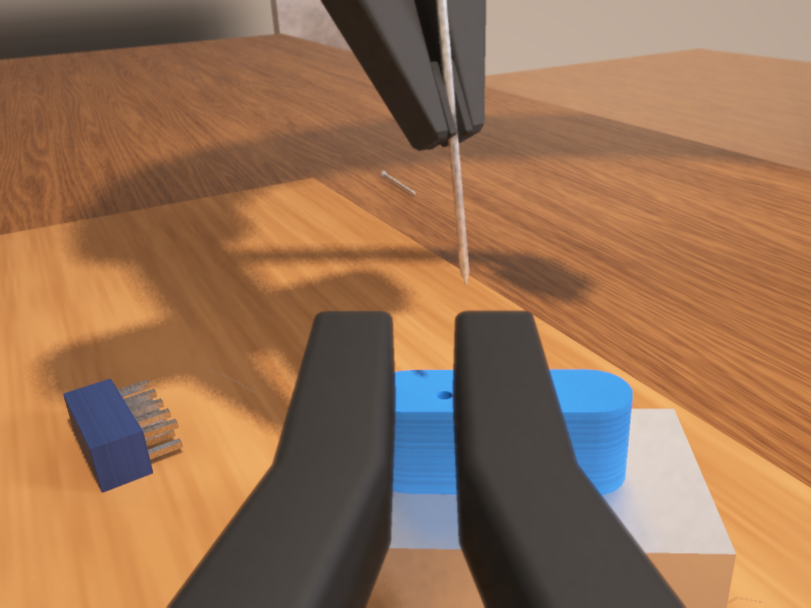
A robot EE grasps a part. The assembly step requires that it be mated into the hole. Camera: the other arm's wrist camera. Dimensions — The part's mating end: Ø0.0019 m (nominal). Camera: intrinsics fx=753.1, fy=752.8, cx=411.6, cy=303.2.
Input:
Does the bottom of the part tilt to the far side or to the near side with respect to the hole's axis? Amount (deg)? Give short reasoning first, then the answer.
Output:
If it were straight, the part would be seen about 66° from end-on
It's seen about 71° from end-on
Its top leans 71 - 66 = 5° to the far side, so its bottom points to the near side
Answer: 5 degrees to the near side
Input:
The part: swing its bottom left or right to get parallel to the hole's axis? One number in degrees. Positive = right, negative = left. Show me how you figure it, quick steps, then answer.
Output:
Bottom at (465,285)
50 mm back along its center line: (443,25)
If it were straight, that would be at (460,25)
The difference has a component of 17.2 px left
At about 5.6 px/mm, that's 17.2 / 5.6 = 3.1 mm
Its top leans asin(3.1 / 50) = 4° that way, so its bottom points right
Answer: -4
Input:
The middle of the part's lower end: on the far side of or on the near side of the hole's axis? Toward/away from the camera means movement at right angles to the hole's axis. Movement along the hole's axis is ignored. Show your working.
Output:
Bottom at (465,285), hole at (444,395)
Gap along the axis ≈ 31.2 mm
Pushed straight in, it lands at (468,413)
Its miss has a component of 18.7 px to the near side
Scale that way ≈ 2.43 px/mm
Offset = 18.7 / 2.43 = 7.7 mm
Answer: near side
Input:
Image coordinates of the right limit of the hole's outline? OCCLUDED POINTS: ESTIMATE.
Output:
(452,395)
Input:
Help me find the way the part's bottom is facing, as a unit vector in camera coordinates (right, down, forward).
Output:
[0.11, 0.94, 0.34]
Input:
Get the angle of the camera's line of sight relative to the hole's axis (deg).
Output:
58
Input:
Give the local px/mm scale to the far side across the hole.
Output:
2.3
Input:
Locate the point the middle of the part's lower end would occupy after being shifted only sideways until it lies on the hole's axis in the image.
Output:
(440,271)
